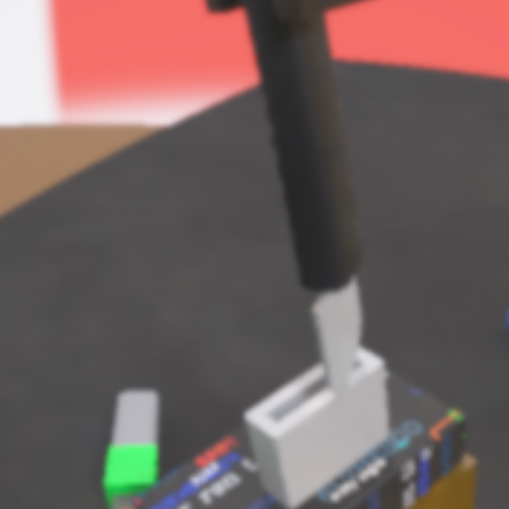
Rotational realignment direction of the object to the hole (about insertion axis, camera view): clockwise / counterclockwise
clockwise
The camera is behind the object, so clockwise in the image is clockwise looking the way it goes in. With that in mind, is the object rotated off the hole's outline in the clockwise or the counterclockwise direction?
It's rotated off in the counterclockwise direction.
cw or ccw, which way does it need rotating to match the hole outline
cw
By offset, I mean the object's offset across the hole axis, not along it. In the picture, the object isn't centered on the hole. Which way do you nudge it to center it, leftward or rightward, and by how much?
Leftward, 8.3 mm
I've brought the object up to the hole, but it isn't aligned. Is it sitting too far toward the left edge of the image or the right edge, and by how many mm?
The right edge, 8.3 mm
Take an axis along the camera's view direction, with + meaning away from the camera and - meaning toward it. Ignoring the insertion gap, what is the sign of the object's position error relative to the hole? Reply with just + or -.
+
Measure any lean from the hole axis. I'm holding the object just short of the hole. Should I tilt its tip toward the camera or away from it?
Toward the camera.
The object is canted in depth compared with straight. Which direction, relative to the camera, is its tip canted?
Away from the camera
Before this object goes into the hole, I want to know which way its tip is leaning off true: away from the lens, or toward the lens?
Away from the lens
